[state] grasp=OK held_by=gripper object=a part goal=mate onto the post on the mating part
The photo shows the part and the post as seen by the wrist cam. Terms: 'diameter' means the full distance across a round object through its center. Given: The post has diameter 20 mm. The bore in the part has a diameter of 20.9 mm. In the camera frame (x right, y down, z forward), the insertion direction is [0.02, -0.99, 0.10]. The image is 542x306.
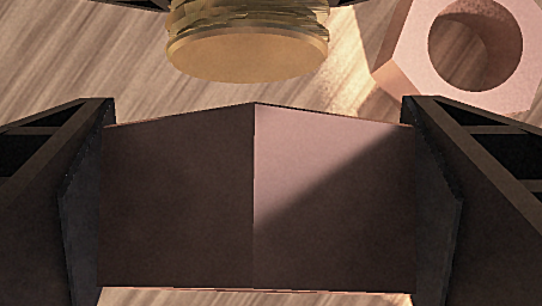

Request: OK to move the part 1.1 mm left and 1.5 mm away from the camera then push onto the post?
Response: Yes. It's already straight, so go ahead.
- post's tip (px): (246, 61)
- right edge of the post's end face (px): (323, 60)
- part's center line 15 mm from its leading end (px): (252, 273)
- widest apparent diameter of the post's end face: 153 px
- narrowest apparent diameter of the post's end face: 50 px
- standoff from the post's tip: 10.4 mm
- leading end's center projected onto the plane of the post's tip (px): (255, 56)
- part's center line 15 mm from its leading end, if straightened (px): (252, 273)
